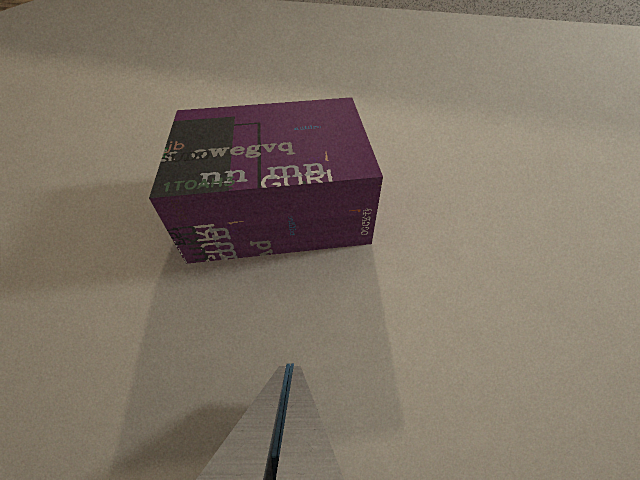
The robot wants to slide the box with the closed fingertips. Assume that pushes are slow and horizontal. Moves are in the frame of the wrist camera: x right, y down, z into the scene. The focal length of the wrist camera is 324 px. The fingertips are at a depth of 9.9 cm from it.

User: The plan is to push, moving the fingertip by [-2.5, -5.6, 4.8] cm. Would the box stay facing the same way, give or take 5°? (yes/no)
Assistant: no

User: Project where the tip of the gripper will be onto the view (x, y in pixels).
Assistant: [245, 215]

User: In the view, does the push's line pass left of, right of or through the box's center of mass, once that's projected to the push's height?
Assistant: Left of it
